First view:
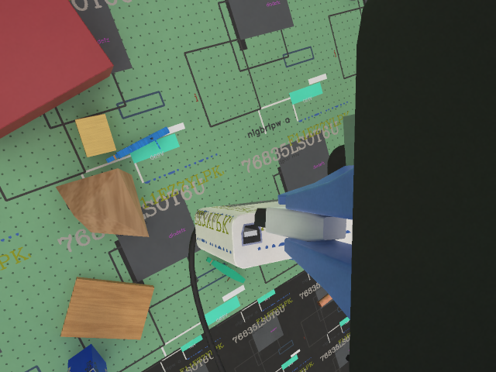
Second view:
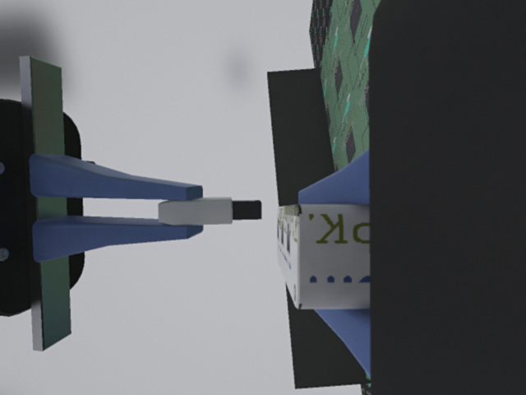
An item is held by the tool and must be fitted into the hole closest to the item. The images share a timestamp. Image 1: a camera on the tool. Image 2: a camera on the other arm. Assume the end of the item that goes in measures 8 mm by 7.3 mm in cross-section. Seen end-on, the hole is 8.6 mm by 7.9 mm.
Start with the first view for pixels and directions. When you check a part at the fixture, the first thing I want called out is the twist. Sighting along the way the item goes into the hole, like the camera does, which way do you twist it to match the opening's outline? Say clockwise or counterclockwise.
counterclockwise

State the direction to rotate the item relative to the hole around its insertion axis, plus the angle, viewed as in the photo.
counterclockwise, 6°

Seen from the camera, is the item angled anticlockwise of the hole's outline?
No

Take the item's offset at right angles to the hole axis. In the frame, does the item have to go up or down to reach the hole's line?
It has to go down in the frame.

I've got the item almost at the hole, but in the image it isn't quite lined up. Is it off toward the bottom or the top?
top

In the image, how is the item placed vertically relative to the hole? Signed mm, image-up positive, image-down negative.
+8 mm

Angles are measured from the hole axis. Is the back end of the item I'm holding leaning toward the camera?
No.
